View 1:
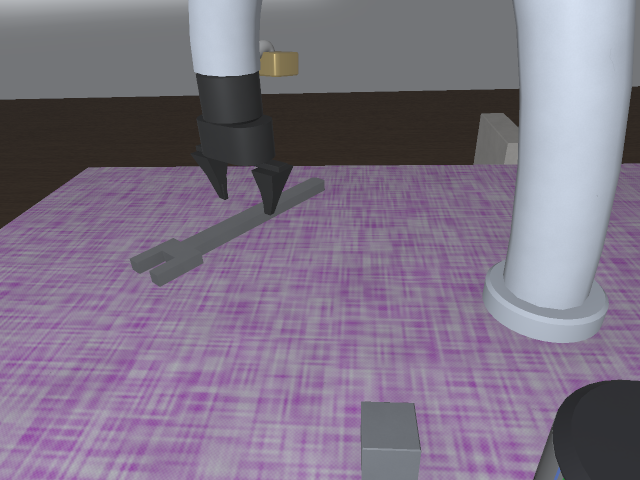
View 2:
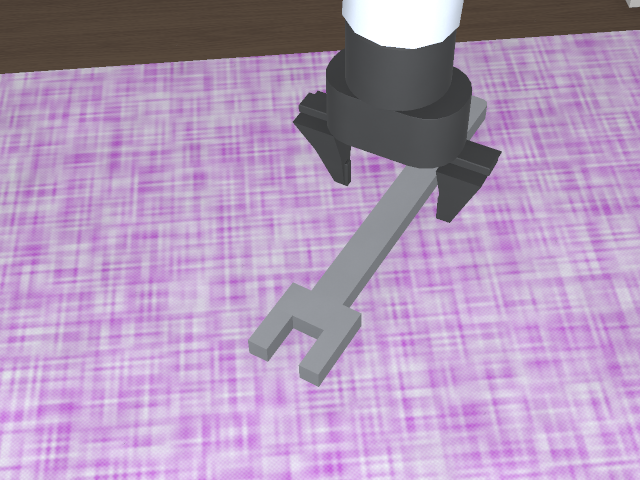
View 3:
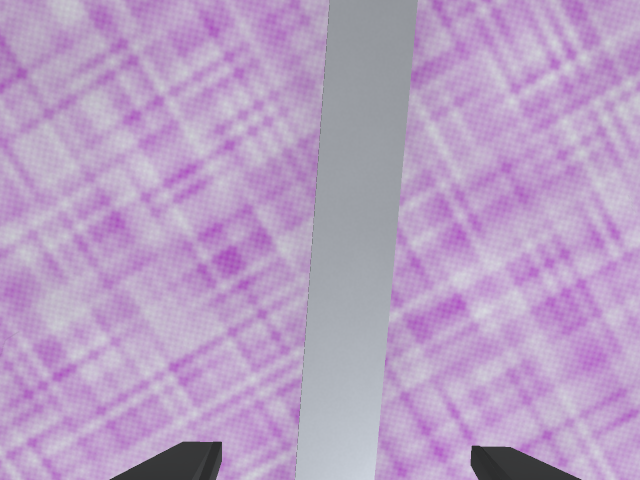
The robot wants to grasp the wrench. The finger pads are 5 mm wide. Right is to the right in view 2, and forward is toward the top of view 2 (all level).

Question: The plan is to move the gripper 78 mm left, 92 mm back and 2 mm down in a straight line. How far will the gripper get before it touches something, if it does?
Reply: All the way
